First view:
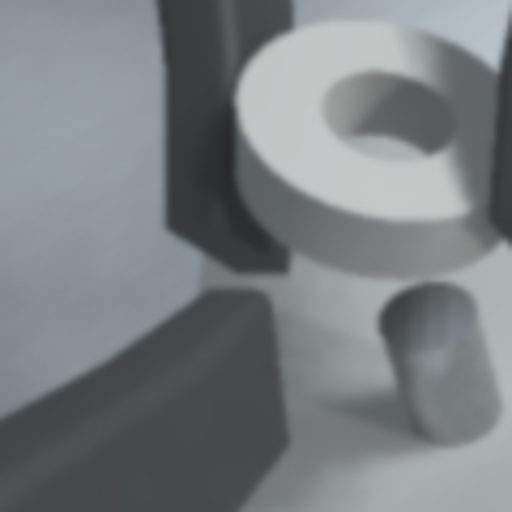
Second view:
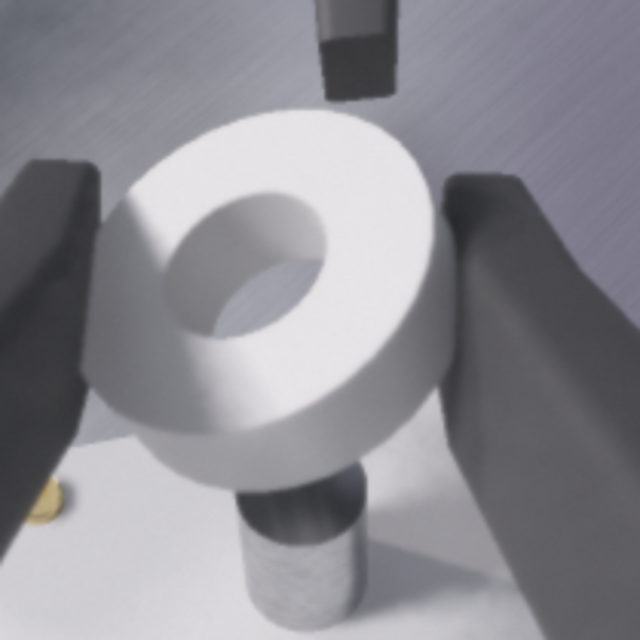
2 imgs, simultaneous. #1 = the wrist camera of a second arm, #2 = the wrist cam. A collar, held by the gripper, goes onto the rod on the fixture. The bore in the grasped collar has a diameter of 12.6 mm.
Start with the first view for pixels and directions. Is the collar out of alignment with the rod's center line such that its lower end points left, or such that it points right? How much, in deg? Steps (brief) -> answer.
Lower end at [380, 179]
10 mm back along its center line: [391, 102]
If it were straight, that would be at [354, 96]
The difference has a component of 33.3 px right
At about 10.7 px/mm, that's 33.3 / 10.7 = 3.1 mm
Its upper end leans asin(3.1 / 10) = 18° that way, so its lower end points left
=> Left, 18°

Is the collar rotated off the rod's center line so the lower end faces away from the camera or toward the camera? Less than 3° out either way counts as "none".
Away

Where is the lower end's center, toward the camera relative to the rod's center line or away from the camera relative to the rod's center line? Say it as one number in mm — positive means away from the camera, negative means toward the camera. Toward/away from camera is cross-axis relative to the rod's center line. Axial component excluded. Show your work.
The first view: lower end at [380, 179], rod at [427, 316]
The second view: lower end at [288, 328], rod at [300, 487]
Let g be the gap along the axis, d the offset away from the first view's camera, and s the offset to the right in the first view
s ≈ -0.4 mm
In the first view it looks 14.3 mm out along the axis: 0.73 g + 0.68 d = 14.3
In the second view it looks 11.8 mm out along the axis: 0.5 g - 0.8 d - 0.32 s = 11.8
Solving: g = 21.0 mm, d = -1.5 mm
=> -1.5

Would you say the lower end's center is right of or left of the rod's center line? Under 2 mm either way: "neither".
neither
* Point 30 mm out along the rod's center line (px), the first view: [358, 94]
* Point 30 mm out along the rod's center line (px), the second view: [287, 269]
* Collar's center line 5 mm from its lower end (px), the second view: [262, 290]
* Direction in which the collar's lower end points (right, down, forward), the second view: [0.41, 0.53, 0.74]
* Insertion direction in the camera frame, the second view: [0.07, 0.57, 0.82]
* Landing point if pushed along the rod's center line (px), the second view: [297, 471]
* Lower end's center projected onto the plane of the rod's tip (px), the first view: [426, 326]

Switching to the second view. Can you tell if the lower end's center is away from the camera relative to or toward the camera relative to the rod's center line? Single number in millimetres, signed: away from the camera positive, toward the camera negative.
+1.5

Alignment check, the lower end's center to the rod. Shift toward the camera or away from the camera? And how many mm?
Toward, 1.5 mm
